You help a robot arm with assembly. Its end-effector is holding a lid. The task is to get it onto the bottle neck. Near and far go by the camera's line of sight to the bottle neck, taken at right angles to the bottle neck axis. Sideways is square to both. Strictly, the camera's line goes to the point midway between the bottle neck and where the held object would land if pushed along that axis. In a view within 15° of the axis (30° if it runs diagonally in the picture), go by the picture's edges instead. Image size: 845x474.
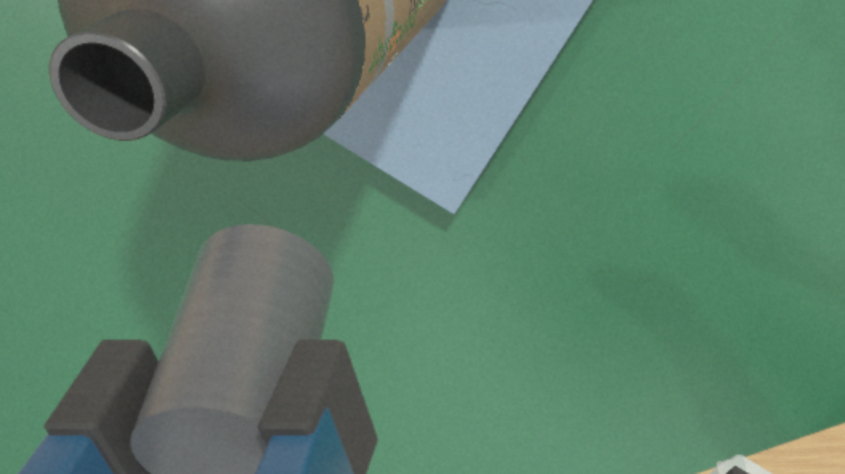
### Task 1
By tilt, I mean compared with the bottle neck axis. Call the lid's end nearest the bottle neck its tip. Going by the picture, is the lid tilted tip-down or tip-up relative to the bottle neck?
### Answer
tip-up
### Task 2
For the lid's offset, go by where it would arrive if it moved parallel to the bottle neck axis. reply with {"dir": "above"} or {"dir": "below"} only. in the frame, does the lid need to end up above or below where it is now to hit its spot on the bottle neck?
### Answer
{"dir": "above"}
